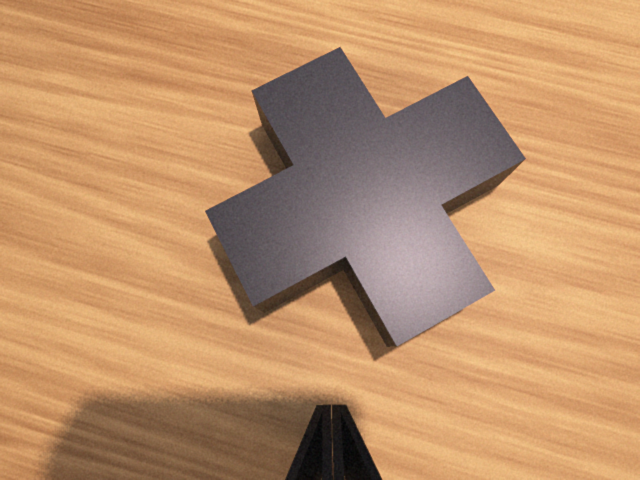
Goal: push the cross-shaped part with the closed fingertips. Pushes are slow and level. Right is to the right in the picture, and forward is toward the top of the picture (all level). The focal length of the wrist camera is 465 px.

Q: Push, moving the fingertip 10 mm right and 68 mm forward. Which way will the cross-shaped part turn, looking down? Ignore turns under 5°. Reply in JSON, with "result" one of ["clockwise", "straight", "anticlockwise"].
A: {"result": "straight"}

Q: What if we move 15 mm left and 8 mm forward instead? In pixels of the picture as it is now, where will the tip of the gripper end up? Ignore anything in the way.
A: [268, 395]
